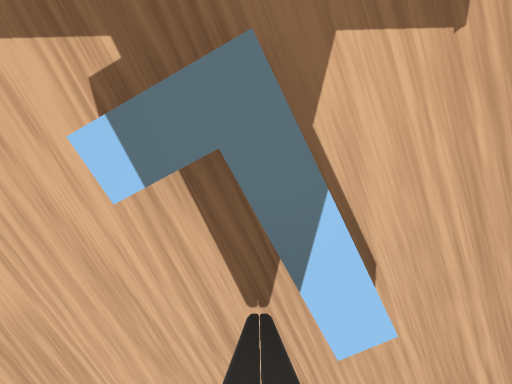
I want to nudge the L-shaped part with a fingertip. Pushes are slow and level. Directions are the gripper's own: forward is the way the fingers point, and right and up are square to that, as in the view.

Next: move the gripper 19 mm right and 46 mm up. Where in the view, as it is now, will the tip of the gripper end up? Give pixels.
[328, 173]

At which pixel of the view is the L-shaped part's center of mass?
[263, 193]

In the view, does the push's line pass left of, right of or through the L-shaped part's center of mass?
Right of it

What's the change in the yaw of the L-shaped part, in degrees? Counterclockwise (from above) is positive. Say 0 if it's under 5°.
37

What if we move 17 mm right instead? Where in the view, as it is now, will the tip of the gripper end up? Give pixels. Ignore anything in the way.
[312, 319]
